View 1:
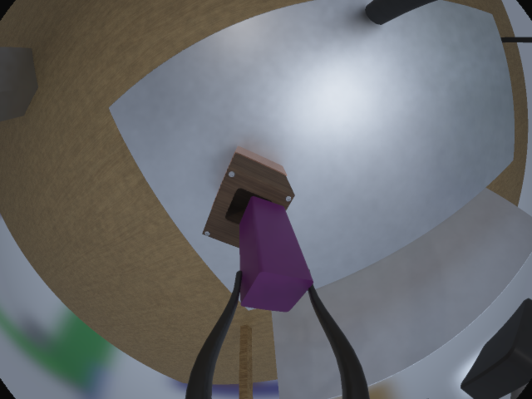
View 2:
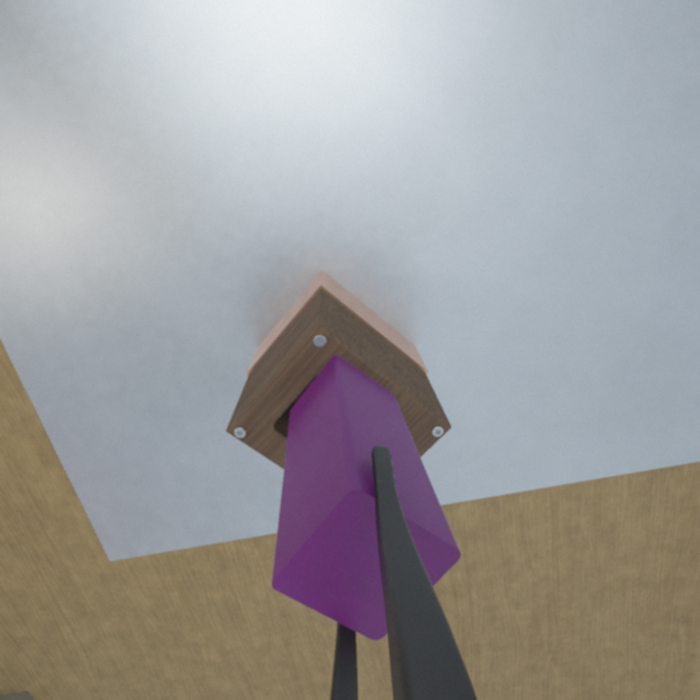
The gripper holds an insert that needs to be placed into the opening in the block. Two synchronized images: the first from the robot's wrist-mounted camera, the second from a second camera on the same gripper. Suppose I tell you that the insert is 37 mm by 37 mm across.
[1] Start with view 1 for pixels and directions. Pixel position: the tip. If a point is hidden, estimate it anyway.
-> (261, 216)
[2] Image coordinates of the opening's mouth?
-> (248, 210)
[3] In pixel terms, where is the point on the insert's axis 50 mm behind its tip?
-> (267, 247)
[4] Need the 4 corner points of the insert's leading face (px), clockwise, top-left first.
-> (251, 195), (285, 206), (270, 234), (238, 225)
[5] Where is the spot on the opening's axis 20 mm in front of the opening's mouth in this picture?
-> (247, 220)
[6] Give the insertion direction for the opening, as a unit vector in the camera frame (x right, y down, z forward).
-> [-0.05, -0.42, 0.91]
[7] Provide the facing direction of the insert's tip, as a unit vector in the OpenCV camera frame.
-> [-0.11, -0.44, 0.89]
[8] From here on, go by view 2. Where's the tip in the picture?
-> (342, 404)
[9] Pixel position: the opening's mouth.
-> (327, 422)
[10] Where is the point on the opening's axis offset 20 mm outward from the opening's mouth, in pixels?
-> (327, 445)
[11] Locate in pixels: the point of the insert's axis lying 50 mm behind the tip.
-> (351, 464)
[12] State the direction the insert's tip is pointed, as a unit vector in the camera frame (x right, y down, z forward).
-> [-0.07, -0.30, 0.95]
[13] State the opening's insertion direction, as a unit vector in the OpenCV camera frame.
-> [-0.03, -0.35, 0.94]
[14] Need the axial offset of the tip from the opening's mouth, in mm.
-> 5.0 mm
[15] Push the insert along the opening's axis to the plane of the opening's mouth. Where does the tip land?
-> (342, 399)
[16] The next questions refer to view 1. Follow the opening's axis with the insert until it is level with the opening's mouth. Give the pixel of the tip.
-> (261, 214)
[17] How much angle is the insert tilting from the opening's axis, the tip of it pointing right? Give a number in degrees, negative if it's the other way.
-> -3
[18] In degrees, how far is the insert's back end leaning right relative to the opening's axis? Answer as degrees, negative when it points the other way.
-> 3
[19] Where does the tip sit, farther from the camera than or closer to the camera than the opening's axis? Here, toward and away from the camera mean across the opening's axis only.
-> Farther
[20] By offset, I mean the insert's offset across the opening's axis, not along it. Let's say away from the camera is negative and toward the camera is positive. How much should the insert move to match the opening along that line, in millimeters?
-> +3.8 mm
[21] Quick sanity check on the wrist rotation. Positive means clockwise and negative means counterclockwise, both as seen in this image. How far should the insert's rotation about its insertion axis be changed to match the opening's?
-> 3°
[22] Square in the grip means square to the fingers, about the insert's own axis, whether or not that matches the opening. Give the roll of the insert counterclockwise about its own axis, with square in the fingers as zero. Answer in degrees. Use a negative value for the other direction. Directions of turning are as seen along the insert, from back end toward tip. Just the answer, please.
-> -26
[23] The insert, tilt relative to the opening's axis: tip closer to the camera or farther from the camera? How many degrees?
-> Closer, 1 deg
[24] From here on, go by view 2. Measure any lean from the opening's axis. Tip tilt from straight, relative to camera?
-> 3° away from the camera.
